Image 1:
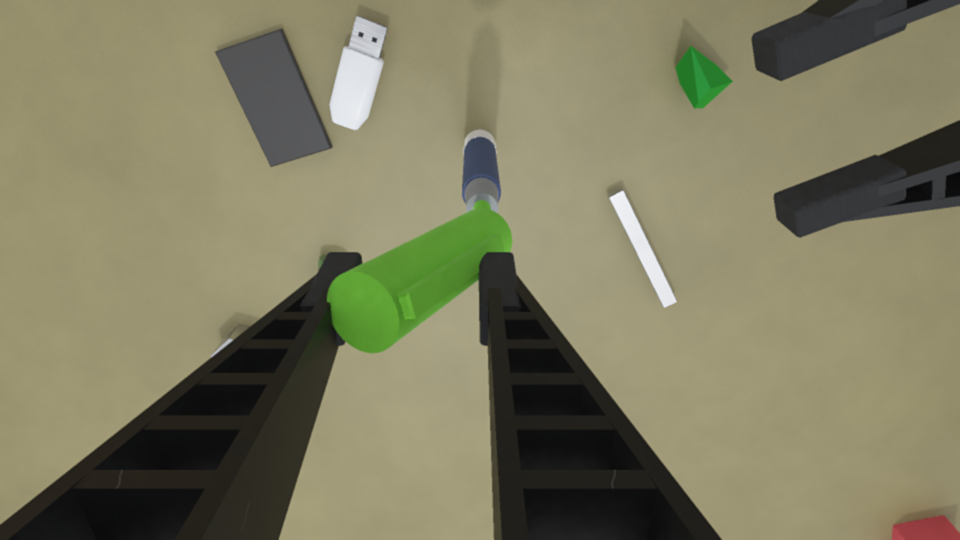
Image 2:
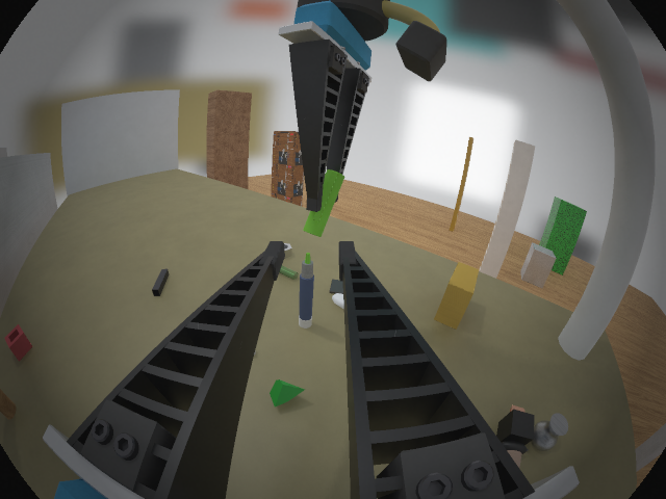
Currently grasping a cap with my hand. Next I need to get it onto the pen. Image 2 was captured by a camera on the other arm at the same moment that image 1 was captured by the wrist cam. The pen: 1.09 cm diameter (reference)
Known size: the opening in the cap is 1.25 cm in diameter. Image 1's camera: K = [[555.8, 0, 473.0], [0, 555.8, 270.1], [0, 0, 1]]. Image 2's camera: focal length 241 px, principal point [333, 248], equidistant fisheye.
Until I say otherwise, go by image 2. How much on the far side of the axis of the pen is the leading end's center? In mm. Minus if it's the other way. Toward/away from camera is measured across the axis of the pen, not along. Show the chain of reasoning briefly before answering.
Image 2: leading end at [311, 233], pen at [308, 253]
Image 1: leading end at [484, 237], pen at [482, 219]
Let g be the gap along the axis, d the offset away from image 2's camera, and s the offset to the right in image 2
s ≈ 2.1 mm
In image 2 it looks 15.8 mm out along the axis: 0.89 g + 0.46 d = 15.8
In image 1 it looks 0.4 mm across the axis (right is positive): -0.91 d - 0.41 s = 0.4
Solving: g = 18.5 mm, d = -1.4 mm
Answer: -1.4
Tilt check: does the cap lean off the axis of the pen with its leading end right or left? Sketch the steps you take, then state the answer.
Leading end at [311, 233]
50 mm back along its center line: [334, 177]
If it were straight, that would be at [316, 172]
The difference has a component of 19.4 px right
At about 1.28 px/mm, that's 19.4 / 1.28 = 15.2 mm
Its tail end leans asin(15.2 / 50) = 18° that way, so its leading end points left
Answer: left
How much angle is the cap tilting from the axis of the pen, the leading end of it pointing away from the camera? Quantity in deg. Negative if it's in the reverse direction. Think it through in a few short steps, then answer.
If it were straight, the cap would be seen about 67° from end-on
It's seen about 88° from end-on
Its tail end leans 88 - 67 = 21° away from the camera, so its leading end points toward the camera
Answer: -21
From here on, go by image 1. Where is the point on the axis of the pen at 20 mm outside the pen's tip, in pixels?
[483, 248]
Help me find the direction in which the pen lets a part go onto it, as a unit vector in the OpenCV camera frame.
[0.00, -0.46, 0.89]
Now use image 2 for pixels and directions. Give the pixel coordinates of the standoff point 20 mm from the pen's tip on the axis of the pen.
[309, 231]
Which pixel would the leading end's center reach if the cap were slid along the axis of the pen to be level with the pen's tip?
[310, 254]
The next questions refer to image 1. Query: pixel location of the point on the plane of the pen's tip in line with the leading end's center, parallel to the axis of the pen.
[483, 211]
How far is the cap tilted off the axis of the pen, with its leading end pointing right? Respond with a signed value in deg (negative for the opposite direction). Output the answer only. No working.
25
